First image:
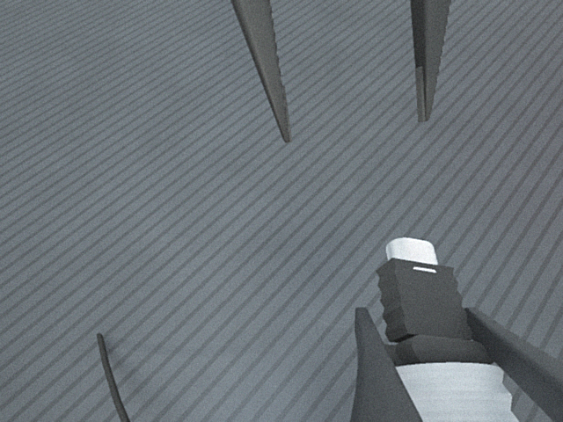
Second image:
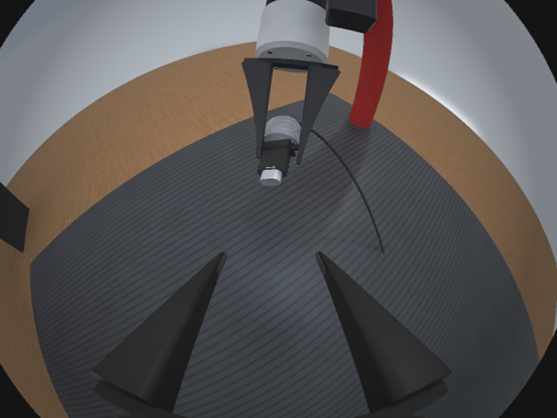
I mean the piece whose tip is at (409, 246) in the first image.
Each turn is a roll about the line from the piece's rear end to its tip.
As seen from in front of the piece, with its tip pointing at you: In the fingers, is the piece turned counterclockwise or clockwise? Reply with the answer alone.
counterclockwise
